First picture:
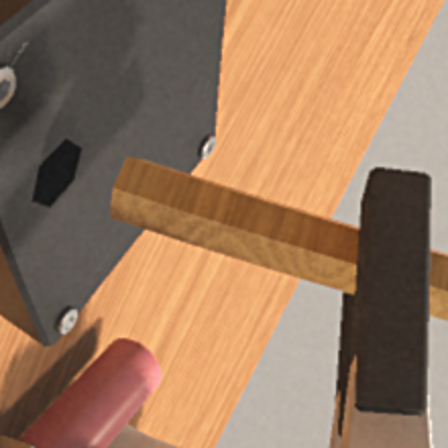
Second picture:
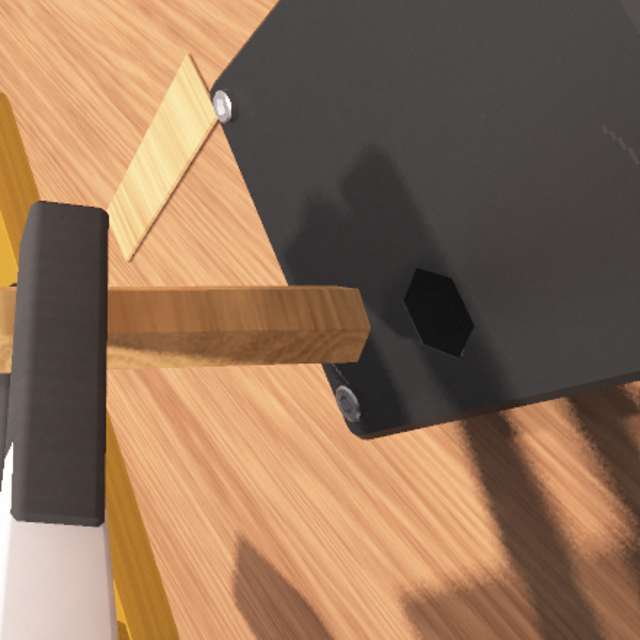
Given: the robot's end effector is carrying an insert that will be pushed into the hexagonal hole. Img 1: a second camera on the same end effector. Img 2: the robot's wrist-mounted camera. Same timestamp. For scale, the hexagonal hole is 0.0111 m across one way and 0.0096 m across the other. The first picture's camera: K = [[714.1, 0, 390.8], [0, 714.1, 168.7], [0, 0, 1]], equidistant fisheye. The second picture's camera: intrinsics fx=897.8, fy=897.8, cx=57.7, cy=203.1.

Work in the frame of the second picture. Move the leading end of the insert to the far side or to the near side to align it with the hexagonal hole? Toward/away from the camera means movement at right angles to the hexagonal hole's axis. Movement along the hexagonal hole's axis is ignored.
near side
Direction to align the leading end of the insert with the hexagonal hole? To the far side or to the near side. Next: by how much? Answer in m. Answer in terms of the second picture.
0.0025 m to the near side
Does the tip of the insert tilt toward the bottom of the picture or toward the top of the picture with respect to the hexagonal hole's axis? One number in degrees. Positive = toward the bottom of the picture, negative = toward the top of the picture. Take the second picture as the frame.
14.6
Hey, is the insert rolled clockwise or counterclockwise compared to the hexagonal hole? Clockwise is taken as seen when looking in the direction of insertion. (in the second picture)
counterclockwise
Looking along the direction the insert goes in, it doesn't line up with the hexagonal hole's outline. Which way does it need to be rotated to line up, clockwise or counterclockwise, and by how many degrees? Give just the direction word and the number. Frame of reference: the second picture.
clockwise 9.2
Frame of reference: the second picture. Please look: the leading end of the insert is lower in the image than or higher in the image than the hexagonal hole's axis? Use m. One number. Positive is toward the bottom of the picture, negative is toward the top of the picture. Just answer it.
-0.0021
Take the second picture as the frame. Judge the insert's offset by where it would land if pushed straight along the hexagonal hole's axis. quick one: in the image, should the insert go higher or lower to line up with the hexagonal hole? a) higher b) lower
b
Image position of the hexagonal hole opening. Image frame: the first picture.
[57, 174]
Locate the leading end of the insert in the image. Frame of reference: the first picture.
[122, 186]
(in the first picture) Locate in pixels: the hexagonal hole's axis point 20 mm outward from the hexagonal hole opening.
[173, 243]
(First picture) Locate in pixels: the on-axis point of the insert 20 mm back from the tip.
[264, 232]
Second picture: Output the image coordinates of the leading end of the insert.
[345, 323]
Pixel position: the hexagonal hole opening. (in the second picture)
[436, 312]
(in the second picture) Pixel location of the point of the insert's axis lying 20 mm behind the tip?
[186, 325]
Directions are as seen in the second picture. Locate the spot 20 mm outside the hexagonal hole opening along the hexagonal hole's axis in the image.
[291, 361]
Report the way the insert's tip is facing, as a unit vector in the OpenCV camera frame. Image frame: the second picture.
[0.96, 0.02, 0.28]
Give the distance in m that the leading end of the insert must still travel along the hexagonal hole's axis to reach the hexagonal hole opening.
0.0102 m
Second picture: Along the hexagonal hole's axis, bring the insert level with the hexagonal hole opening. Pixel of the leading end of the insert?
[415, 300]
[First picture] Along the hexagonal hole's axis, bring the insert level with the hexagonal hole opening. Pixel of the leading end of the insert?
[65, 152]
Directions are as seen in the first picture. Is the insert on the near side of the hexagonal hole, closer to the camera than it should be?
Yes
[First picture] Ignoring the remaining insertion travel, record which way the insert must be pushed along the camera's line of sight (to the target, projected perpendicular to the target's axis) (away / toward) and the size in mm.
Away, 1.1 mm
